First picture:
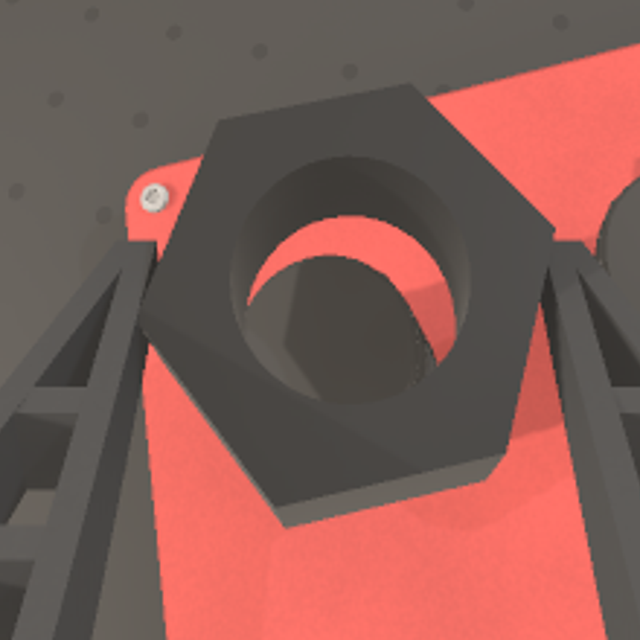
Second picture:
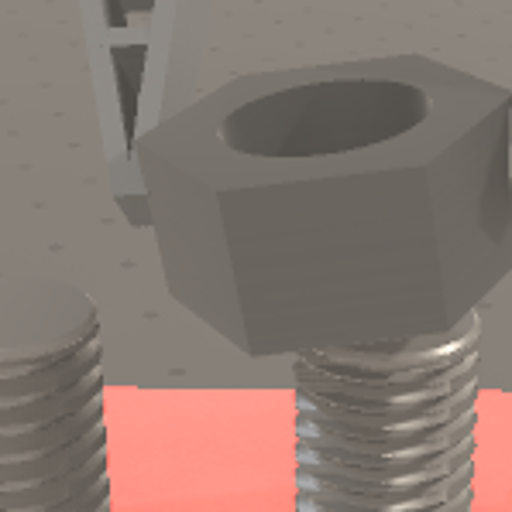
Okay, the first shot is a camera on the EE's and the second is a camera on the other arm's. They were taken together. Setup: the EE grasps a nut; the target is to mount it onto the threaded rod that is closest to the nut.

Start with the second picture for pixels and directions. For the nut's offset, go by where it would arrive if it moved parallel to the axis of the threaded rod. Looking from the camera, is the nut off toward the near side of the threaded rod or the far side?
Near side

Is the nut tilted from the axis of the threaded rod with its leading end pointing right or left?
Right

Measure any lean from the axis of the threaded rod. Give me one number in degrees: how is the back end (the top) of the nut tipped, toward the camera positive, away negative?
+2°
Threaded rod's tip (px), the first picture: [324, 351]
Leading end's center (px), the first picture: [350, 321]
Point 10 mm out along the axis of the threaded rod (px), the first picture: [310, 337]
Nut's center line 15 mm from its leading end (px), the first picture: [350, 286]
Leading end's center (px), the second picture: [351, 273]
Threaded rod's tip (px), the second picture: [387, 315]
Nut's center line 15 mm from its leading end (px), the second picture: [332, 159]
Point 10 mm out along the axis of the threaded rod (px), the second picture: [389, 241]
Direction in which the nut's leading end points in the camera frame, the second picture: [0.10, 0.87, 0.48]
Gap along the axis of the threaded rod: 0.0063 m
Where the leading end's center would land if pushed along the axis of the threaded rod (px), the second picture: [351, 320]
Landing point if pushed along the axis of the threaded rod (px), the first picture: [357, 330]

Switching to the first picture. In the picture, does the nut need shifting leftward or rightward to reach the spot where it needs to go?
It needs shifting leftward.
